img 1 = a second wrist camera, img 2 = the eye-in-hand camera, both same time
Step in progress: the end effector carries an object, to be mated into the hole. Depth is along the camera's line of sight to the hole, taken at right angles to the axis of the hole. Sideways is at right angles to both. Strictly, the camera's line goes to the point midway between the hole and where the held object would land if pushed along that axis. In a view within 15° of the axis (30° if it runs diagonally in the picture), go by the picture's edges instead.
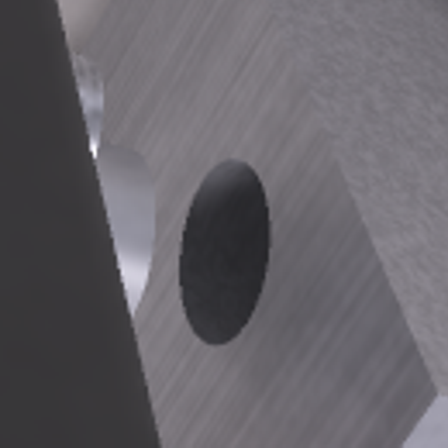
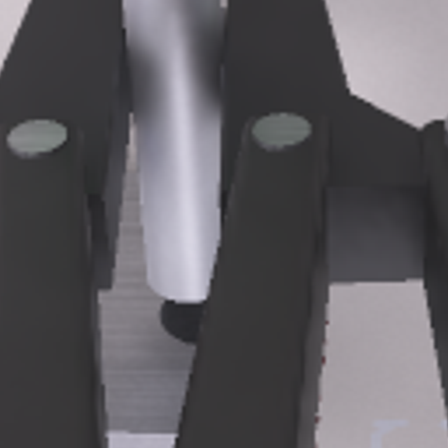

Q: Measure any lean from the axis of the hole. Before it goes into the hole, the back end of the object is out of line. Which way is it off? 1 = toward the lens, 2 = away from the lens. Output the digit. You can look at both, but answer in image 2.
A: 2

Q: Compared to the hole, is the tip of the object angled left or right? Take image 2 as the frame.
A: Right.

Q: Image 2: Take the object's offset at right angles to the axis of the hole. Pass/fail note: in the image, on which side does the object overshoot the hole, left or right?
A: Left

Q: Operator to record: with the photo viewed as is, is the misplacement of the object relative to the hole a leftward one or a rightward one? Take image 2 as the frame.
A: Leftward
